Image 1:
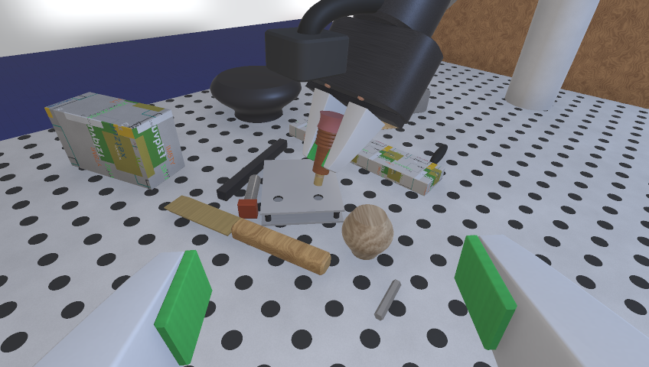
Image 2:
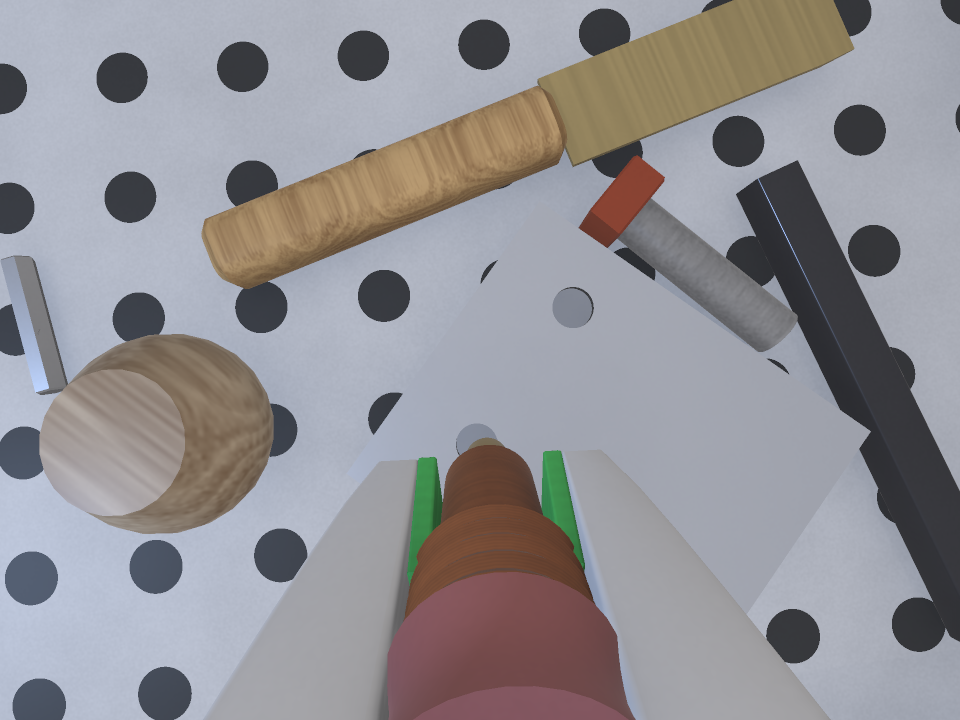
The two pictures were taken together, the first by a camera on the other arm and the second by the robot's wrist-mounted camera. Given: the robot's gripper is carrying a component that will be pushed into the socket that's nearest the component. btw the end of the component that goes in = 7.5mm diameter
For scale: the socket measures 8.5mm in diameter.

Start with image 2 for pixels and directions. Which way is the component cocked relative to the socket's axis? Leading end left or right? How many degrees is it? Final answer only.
1° left
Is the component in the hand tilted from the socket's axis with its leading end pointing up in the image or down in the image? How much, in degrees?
14° up
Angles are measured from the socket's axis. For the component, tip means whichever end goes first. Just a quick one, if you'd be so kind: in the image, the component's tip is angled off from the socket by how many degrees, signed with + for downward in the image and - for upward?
-14°
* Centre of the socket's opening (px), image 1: (318, 197)
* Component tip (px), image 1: (317, 184)
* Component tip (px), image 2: (486, 456)
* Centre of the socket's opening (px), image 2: (476, 444)
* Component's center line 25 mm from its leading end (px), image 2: (492, 531)
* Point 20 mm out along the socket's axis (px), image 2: (475, 460)
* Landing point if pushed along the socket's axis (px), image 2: (486, 447)
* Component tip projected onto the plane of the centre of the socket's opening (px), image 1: (317, 196)
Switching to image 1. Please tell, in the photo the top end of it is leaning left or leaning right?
right
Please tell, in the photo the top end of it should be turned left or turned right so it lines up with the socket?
left
